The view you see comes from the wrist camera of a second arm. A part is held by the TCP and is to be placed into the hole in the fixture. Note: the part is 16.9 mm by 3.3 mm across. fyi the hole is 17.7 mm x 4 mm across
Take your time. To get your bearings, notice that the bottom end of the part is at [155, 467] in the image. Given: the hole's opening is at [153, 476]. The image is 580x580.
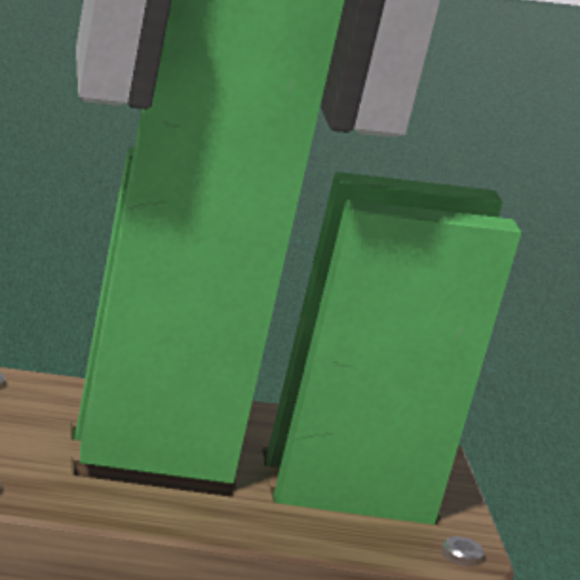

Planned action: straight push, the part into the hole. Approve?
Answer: Yes. It's lined up and straight, so push it straight in.
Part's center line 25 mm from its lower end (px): [197, 263]
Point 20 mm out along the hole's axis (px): [187, 316]
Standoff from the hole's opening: 1.0 mm
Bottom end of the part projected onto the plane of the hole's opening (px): [153, 475]
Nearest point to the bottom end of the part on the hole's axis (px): [155, 468]
